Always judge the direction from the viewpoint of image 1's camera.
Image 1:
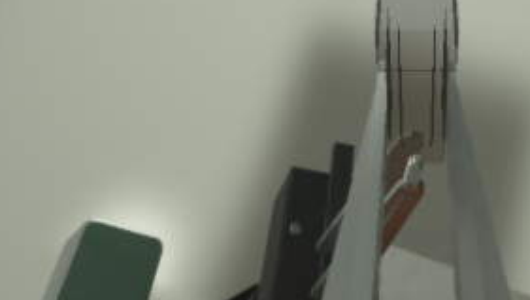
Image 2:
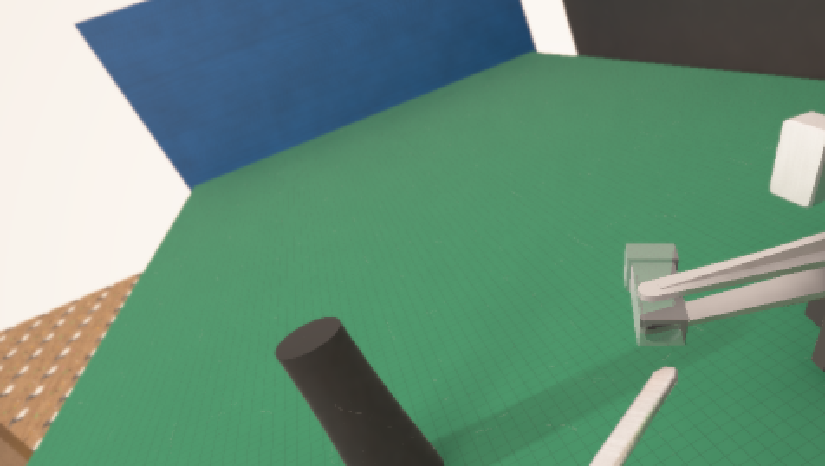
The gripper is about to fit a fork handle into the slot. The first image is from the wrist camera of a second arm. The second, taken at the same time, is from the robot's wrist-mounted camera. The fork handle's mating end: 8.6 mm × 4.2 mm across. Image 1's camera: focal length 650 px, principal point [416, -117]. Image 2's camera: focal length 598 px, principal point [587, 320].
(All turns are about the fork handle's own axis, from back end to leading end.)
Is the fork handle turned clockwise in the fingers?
yes

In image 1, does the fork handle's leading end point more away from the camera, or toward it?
toward
